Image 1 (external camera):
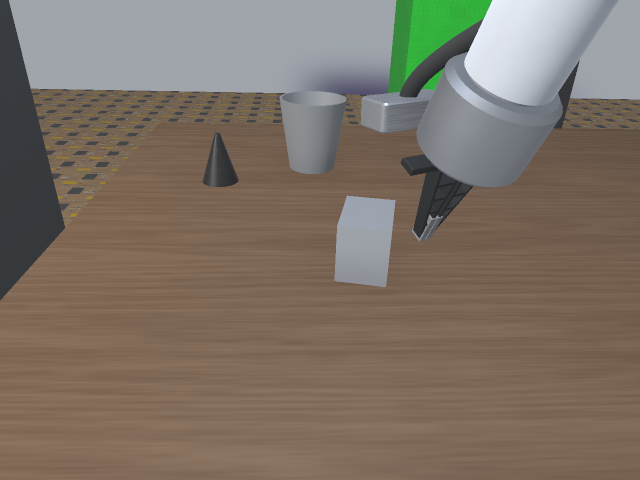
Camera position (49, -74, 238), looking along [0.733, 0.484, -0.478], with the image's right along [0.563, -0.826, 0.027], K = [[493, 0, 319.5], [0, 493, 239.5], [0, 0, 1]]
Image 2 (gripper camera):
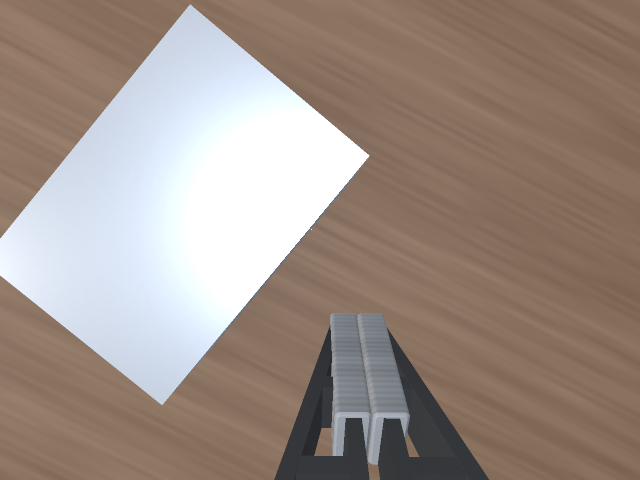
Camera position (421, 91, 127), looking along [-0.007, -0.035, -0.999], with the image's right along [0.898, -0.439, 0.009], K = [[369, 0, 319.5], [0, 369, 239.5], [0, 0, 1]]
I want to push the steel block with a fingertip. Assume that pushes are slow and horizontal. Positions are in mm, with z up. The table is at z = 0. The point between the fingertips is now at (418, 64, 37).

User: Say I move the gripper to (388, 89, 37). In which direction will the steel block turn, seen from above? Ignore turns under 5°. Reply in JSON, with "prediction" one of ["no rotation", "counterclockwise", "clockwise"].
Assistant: {"prediction": "clockwise"}
